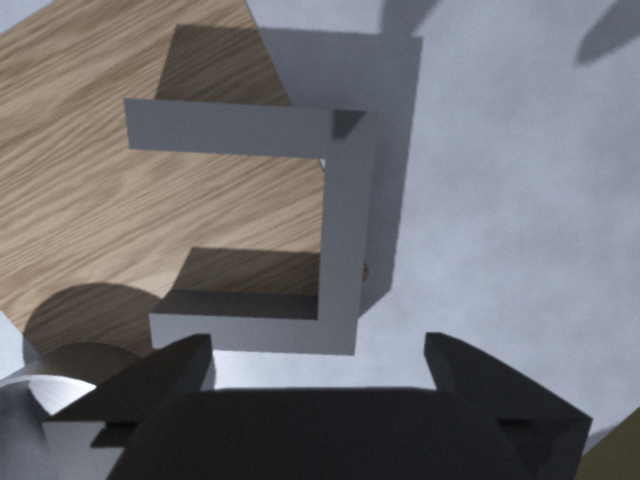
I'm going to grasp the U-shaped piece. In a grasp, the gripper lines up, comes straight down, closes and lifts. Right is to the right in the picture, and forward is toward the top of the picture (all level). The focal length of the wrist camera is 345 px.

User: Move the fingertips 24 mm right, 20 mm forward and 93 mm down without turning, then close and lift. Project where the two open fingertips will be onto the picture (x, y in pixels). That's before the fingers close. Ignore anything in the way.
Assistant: (288, 230) and (422, 230)

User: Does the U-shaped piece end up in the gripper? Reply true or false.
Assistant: true

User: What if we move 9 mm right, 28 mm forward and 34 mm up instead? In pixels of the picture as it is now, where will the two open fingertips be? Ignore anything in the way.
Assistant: (200, 330) and (499, 329)

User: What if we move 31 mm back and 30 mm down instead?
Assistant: (234, 359) and (401, 358)
